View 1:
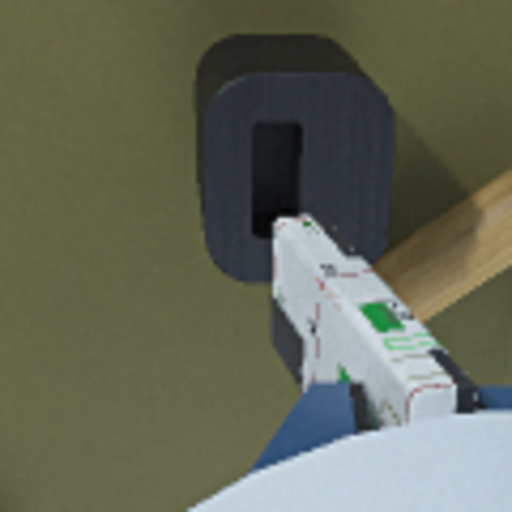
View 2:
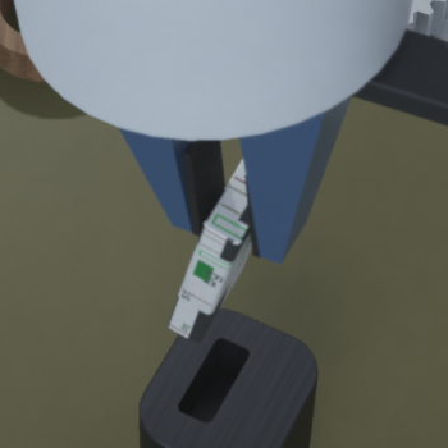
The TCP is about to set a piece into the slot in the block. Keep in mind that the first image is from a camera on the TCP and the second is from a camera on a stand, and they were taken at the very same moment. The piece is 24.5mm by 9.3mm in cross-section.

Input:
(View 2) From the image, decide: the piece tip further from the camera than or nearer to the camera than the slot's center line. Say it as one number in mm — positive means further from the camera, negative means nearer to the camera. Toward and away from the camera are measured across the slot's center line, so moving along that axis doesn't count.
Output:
-2.9
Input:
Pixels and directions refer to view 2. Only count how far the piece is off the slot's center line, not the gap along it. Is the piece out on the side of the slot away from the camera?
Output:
No
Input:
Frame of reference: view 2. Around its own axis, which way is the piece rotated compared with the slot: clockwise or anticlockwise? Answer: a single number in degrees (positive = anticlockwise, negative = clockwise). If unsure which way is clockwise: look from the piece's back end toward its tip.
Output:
0
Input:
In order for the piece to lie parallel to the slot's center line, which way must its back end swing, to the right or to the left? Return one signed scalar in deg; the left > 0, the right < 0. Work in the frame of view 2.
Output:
9
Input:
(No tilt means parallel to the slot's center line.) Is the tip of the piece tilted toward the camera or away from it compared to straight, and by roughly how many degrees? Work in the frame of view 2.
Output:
Away from the camera, 8°
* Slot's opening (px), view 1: [276, 181]
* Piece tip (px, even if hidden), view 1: [297, 281]
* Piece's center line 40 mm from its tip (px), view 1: [384, 398]
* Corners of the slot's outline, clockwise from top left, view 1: [252, 120], [302, 120], [299, 237], [251, 238]
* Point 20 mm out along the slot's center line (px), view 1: [287, 211]
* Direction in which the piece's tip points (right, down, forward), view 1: [-0.31, -0.47, 0.83]
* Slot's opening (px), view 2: [214, 379]
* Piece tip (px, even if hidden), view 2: [205, 297]
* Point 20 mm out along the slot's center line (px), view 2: [215, 341]
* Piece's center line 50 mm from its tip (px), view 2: [239, 209]
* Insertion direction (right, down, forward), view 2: [0.00, 0.62, 0.78]
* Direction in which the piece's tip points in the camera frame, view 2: [-0.15, 0.50, 0.85]
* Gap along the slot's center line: 46.5 mm
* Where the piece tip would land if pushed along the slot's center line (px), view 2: [203, 389]
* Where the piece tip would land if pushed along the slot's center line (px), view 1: [270, 198]
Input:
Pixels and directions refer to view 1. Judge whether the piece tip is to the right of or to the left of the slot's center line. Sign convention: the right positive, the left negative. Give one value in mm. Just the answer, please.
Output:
-2.5
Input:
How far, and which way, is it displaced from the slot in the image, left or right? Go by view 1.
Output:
2.5 mm left
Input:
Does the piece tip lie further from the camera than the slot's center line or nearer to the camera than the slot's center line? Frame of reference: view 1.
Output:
Further
